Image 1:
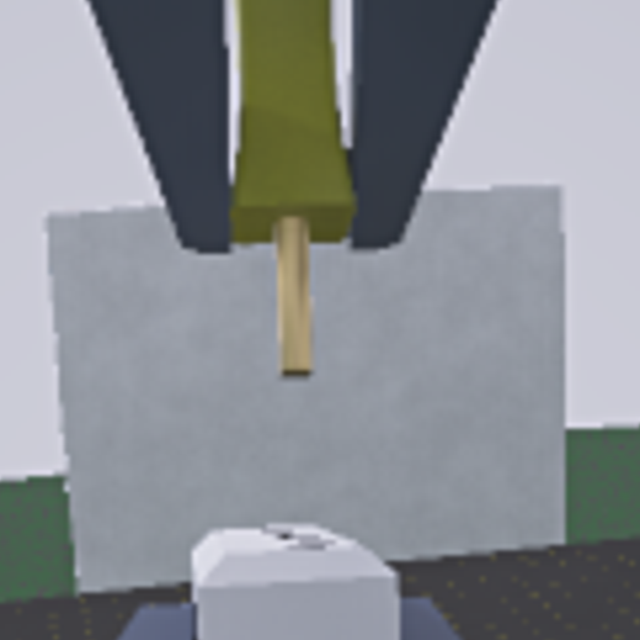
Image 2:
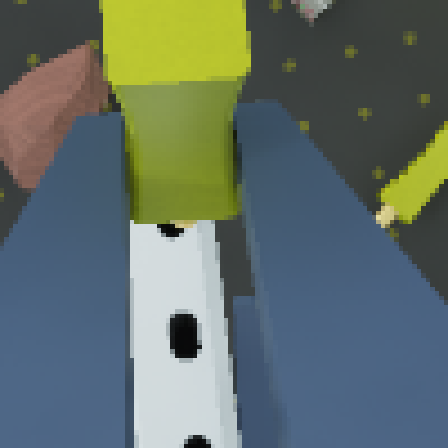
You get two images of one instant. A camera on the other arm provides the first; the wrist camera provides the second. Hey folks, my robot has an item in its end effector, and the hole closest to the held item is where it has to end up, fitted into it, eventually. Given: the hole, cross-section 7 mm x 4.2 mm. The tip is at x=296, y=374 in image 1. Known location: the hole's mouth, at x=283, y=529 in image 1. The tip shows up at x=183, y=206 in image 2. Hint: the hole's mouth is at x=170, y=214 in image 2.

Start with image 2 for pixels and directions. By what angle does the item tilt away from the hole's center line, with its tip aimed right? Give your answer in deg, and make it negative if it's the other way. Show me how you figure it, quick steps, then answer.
Tip at x=183, y=206
50 mm back along its center line: x=173, y=18
If it were straight, that would be at x=162, y=78
The difference has a component of 10.8 px right
At about 11.26 px/mm, that's 10.8 / 11.26 = 1.0 mm
Its rear end leans asin(1.0 / 50) = 1° that way, so its tip points left
Answer: -1

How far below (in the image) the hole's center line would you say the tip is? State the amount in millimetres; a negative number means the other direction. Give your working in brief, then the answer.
Tip at x=183, y=206, hole at x=170, y=214
Gap along the axis ≈ 16.1 mm
Pushed straight in, it lands at x=188, y=233
Its miss has a component of 19.1 px down in the image
Scale that way ≈ 7.04 px/mm
Offset = 19.1 / 7.04 = 2.7 mm
Answer: 2.7

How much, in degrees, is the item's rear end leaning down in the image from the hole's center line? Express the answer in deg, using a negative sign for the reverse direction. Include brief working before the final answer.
Tip at x=183, y=206
50 mm back along its center line: x=173, y=18
If it were straight, that would be at x=162, y=78
The difference has a component of 60.9 px up in the image
At about 10.57 px/mm, that's 60.9 / 10.57 = 5.8 mm
Its rear end leans asin(5.8 / 50) = 7° that way, so its tip points down in the image
Answer: -7

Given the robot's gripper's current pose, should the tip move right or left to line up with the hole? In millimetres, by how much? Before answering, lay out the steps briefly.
Tip at x=183, y=206, hole at x=170, y=214
Gap along the axis ≈ 16.1 mm
Pushed straight in, it lands at x=188, y=233
Its miss has a component of 17.3 px right
Scale that way ≈ 7.21 px/mm
Offset = 17.3 / 7.21 = 2.4 mm
Answer: Left, 2.4 mm
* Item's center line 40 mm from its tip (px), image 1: x=283, y=17
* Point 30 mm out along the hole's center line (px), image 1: x=266, y=246
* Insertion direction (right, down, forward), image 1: [0.06, 0.99, 0.11]
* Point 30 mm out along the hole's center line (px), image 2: x=158, y=157
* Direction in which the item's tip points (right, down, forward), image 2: [0.02, 0.42, 0.91]
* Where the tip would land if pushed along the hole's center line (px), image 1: x=305, y=529

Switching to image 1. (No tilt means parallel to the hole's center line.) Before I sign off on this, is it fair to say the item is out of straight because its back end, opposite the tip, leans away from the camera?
Yes

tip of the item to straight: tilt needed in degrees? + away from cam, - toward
+7°
